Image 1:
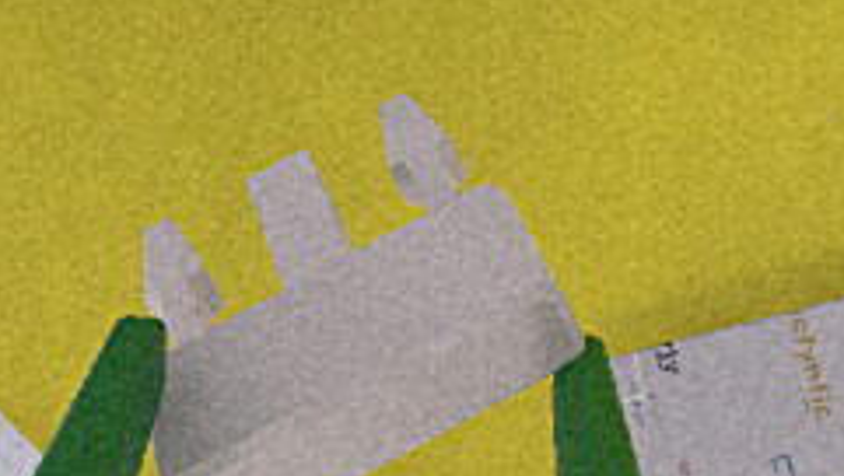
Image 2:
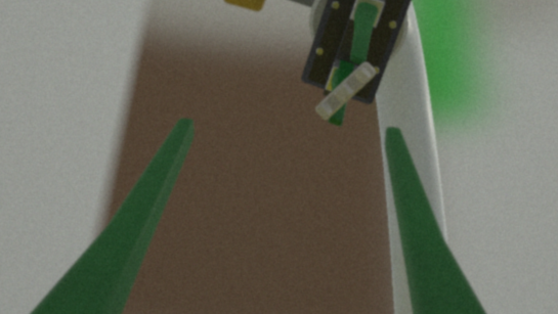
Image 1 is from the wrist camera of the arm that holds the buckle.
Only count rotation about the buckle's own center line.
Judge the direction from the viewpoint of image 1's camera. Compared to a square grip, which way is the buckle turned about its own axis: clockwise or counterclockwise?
counterclockwise

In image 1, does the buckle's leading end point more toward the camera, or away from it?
away
